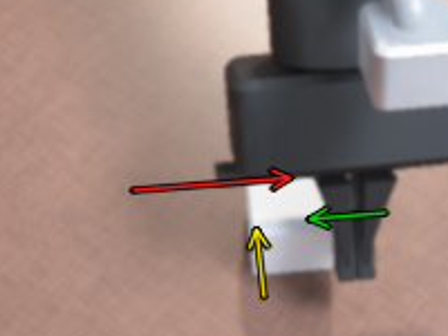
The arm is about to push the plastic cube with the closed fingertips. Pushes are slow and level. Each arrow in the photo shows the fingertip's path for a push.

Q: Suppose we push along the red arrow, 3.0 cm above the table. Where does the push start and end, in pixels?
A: From (133, 190) to (290, 178)

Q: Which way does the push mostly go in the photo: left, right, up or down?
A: right

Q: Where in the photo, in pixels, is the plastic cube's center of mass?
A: (289, 217)

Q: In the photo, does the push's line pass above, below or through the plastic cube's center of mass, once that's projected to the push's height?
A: Above it

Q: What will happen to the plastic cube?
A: It slides, and turns clockwise by about 40° (seen from above).
